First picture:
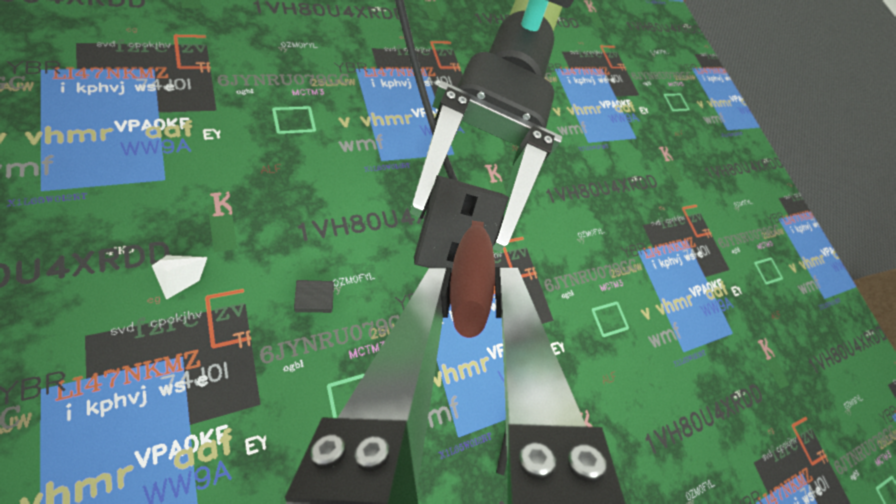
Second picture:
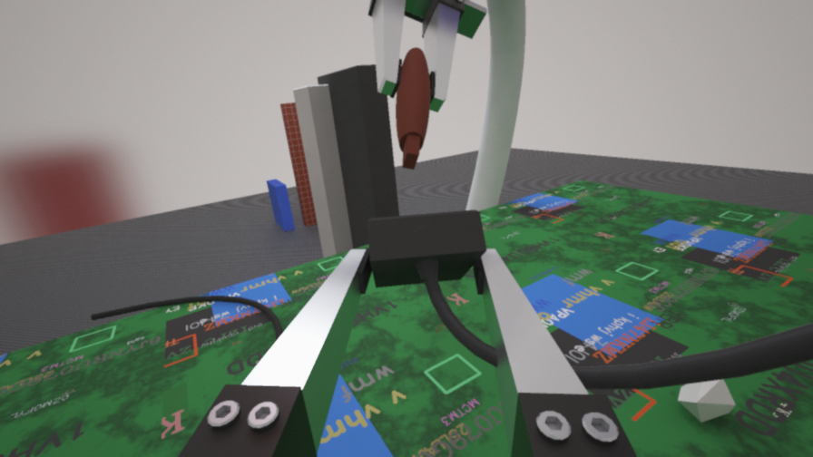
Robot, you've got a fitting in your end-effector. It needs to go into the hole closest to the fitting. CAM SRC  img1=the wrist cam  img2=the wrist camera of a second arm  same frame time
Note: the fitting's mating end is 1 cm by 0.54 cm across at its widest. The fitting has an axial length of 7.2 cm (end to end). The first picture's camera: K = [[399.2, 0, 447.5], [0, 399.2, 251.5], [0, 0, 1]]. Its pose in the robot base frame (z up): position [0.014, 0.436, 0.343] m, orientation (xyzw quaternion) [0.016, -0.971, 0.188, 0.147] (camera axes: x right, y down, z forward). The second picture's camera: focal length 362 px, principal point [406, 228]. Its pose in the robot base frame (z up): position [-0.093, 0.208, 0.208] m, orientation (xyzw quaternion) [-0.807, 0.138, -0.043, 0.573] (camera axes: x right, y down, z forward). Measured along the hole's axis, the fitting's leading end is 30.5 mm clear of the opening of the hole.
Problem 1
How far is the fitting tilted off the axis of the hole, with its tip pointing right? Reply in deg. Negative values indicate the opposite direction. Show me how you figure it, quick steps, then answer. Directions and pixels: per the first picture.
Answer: Tip at [476, 230]
50 mm back along its center line: [472, 283]
If it were straight, that would be at [501, 262]
The difference has a component of 27.4 px left
At about 2.74 px/mm, that's 27.4 / 2.74 = 10.0 mm
Its back end leans asin(10.0 / 50) = 12° that way, so its tip points right
=> +12
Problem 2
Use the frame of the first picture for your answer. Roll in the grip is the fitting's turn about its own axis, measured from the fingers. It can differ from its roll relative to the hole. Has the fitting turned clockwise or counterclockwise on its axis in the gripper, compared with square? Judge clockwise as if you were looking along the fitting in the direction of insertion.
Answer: clockwise
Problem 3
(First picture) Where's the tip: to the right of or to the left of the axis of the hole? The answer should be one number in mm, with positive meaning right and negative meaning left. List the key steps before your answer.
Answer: Tip at [476, 230], hole at [469, 205]
Gap along the axis ≈ 30.5 mm
Pushed straight in, it lands at [466, 217]
Its miss has a component of 2.3 px left
Scale that way ≈ 1.81 px/mm
Offset = 2.3 / 1.81 = 1.3 mm
=> -1.3
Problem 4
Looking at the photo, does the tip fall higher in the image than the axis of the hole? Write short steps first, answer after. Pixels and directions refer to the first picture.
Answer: Tip at [476, 230], hole at [469, 205]
Gap along the axis ≈ 30.5 mm
Pushed straight in, it lands at [466, 217]
Its miss has a component of 12.5 px toward the bottom of the picture
Scale that way ≈ 1.81 px/mm
Offset = 12.5 / 1.81 = 6.9 mm
=> no
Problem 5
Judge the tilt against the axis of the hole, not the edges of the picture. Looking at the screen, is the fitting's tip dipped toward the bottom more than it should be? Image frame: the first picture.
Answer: No
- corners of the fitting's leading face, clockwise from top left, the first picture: [472, 220], [483, 222], [480, 240], [469, 238]
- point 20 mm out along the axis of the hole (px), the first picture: [475, 212]
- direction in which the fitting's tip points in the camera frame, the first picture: [0.09, -0.43, 0.90]
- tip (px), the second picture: [410, 161]
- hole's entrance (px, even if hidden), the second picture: [422, 222]
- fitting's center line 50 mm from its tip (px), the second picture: [413, 86]
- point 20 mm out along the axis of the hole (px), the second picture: [416, 175]
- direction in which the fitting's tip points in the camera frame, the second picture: [-0.04, 0.85, -0.53]
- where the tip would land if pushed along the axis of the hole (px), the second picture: [418, 228]
